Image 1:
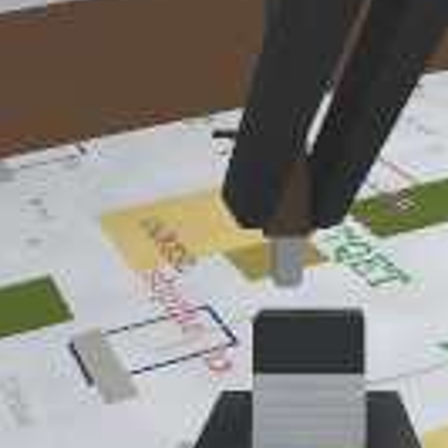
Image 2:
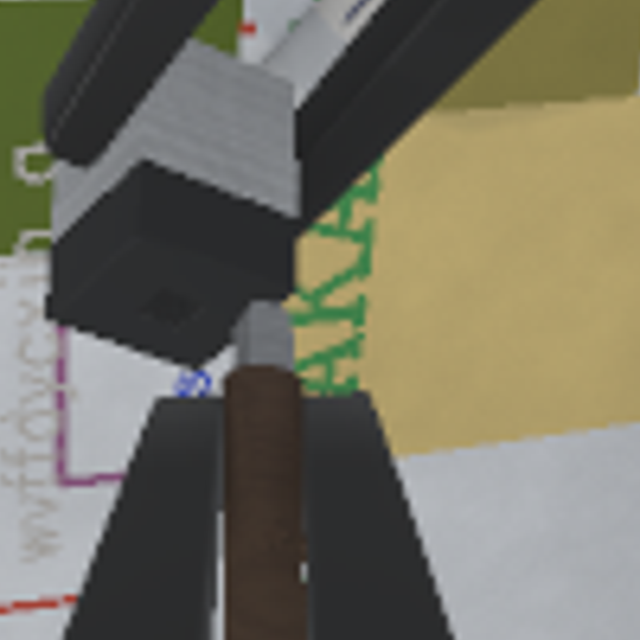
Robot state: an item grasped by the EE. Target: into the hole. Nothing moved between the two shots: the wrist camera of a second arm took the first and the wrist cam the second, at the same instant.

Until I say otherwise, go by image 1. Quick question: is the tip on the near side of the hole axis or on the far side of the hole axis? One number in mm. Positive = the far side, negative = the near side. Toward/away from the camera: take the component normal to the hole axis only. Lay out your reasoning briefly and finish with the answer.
Image 1: tip at [287, 287], hole at [309, 312]
Image 2: tip at [262, 309], hole at [170, 309]
Let g be the gap along the axis, d the offset away from image 1's camera, and s the offset to the right in image 1
s ≈ -3.3 mm
In image 1 it looks 3.5 mm out along the axis: 1.0 g + 0.09 d = 3.5
In image 2 it looks 7.7 mm across the axis (right is positive): -0.49 d - 0.87 s = 7.7
Solving: g = 4.4 mm, d = -9.9 mm
=> -9.9
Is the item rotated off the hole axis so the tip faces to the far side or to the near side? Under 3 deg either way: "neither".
neither
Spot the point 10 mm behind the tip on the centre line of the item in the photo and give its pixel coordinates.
[286, 216]
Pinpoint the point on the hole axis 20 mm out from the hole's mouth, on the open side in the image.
[309, 179]
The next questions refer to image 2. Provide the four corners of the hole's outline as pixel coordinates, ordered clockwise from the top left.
[135, 312], [161, 289], [204, 305], [178, 327]
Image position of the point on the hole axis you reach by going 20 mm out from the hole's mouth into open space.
[165, 513]
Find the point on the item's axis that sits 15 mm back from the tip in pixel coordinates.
[263, 468]
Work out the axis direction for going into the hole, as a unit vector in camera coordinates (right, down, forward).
[-0.01, -0.79, 0.61]
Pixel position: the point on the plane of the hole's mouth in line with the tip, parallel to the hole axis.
[261, 266]
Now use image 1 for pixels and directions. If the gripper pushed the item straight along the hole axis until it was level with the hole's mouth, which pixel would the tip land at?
[287, 318]
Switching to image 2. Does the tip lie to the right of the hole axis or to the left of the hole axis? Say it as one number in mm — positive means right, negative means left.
7.8
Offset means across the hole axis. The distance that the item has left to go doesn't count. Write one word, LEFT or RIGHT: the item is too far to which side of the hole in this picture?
RIGHT
